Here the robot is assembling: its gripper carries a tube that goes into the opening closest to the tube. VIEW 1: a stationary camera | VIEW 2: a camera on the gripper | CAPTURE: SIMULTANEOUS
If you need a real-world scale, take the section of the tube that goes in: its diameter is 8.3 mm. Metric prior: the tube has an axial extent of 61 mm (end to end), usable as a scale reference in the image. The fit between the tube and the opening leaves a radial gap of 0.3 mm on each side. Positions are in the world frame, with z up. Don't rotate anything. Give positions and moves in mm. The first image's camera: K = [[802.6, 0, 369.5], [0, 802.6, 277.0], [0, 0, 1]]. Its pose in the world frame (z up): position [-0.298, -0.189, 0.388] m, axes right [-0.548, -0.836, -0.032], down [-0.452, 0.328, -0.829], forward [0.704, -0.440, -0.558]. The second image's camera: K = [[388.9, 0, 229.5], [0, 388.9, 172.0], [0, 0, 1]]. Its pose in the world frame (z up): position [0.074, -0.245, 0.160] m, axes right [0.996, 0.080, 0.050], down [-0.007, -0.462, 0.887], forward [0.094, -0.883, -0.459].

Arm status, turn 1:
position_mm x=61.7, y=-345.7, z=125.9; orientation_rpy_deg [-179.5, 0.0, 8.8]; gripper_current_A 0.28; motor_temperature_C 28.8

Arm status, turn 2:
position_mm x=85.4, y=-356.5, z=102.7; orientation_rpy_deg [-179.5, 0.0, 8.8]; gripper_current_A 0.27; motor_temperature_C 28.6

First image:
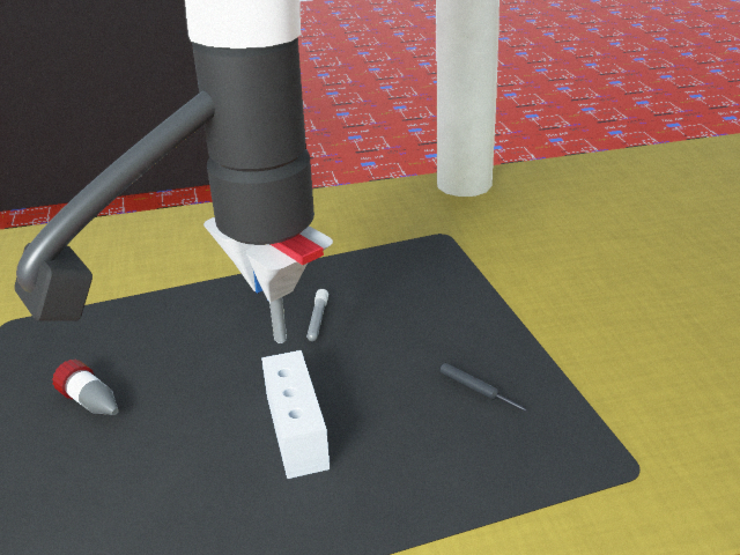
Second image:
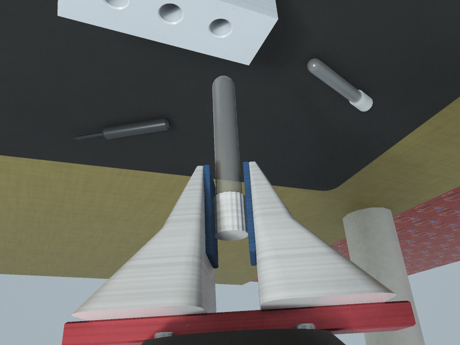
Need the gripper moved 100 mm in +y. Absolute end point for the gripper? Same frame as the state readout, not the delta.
x=85.4, y=-256.5, z=102.7
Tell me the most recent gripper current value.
0.27 A
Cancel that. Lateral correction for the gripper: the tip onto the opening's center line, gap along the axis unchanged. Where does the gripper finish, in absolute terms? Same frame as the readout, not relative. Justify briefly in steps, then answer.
Now at x=85.4, y=-356.5, z=102.7
Move by x=0.1, y=0.1, z=0.0
x: 85.4 + 0.1 = 85.5
y: -356.5 + 0.1 = -356.4
z: 102.7 + 0.0 = 102.7
So: x=85.5, y=-356.4, z=102.7
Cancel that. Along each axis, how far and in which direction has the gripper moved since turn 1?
x=23.7, y=-10.8, z=-23.2
